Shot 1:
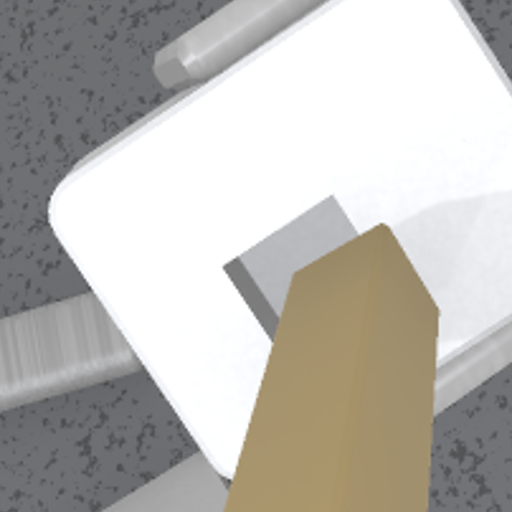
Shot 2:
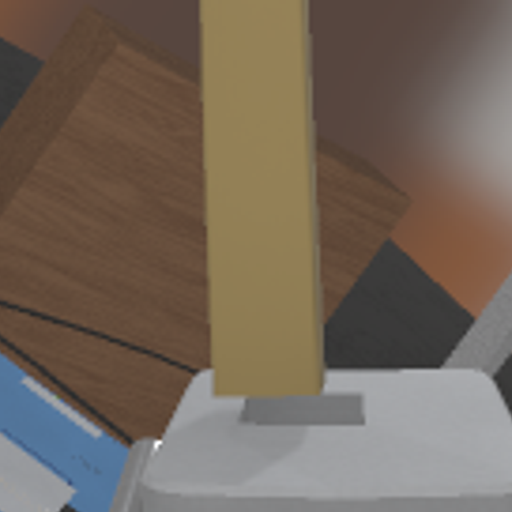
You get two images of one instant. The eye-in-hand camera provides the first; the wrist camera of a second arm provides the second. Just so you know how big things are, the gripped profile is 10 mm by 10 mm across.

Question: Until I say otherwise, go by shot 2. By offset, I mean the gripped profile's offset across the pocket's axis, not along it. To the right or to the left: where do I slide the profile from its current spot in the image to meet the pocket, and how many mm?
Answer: To the right, 3 mm
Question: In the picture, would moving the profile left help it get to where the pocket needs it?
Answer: No
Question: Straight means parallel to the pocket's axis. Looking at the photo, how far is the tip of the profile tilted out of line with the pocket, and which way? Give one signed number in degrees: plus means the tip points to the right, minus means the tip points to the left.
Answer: 2°
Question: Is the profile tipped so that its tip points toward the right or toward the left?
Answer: Its tip points toward the right.
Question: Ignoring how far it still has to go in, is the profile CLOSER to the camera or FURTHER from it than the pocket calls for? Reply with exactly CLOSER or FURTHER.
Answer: CLOSER
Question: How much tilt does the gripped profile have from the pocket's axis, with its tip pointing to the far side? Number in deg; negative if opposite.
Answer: -7
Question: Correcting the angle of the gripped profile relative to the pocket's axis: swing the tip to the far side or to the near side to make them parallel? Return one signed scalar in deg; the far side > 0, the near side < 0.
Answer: +7
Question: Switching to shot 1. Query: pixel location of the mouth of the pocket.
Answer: (313, 285)
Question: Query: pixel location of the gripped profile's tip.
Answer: (365, 295)
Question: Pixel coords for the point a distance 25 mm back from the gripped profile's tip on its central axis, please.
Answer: (351, 375)
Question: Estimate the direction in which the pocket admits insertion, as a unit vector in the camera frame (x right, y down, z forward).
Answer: [0.05, -0.19, 0.98]
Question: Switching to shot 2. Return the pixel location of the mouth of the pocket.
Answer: (303, 408)
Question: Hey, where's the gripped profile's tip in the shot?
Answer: (271, 389)
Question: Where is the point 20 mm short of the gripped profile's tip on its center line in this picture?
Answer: (262, 188)
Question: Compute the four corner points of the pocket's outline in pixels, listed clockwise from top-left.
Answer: (247, 392), (362, 393), (364, 425), (237, 423)
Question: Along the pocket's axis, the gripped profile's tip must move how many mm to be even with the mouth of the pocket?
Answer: 3 mm
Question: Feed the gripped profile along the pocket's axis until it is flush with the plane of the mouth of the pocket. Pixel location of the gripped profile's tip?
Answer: (271, 417)
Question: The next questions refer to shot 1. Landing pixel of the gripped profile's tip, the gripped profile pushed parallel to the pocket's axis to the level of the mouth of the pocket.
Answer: (364, 290)
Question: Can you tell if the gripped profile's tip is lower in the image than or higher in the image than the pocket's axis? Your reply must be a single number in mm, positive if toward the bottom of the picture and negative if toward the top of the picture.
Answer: 0
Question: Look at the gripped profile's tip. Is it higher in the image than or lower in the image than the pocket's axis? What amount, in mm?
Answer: 0 mm
